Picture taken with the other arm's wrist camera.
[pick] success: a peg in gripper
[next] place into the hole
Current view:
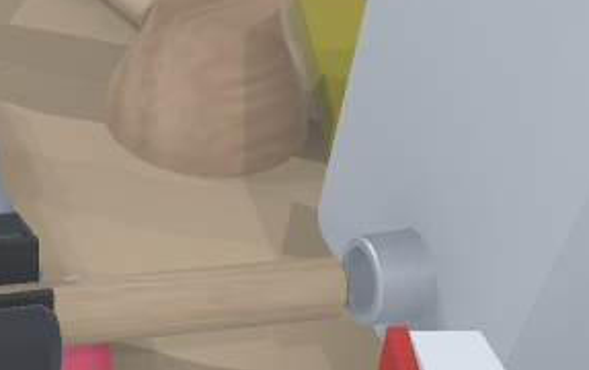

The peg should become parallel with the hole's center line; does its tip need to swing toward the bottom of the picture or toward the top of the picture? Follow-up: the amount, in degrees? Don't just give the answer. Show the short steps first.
Tip at (336, 286)
30 mm back along its center line: (164, 303)
If it were straight, that would be at (164, 311)
The difference has a component of 7.8 px toward the top of the picture
At about 6.25 px/mm, that's 7.8 / 6.25 = 1.2 mm
Its tail end leans asin(1.2 / 30) = 2° that way, so its tip points toward the bottom of the picture
Answer: 2° up

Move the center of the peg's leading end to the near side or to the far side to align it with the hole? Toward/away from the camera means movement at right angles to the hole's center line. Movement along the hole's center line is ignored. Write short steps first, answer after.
Tip at (336, 286), hole at (359, 281)
Gap along the axis ≈ 0.4 mm
Pushed straight in, it lands at (338, 286)
Its miss has a component of 21.5 px to the far side
Scale that way ≈ 2.56 px/mm
Offset = 21.5 / 2.56 = 8.4 mm
Answer: Near side
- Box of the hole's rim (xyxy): [344, 246, 374, 315]
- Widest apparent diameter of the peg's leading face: 55 px
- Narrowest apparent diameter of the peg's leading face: 23 px
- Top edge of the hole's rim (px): (355, 247)
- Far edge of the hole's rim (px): (345, 283)
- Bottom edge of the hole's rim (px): (363, 315)
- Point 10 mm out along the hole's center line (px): (301, 289)
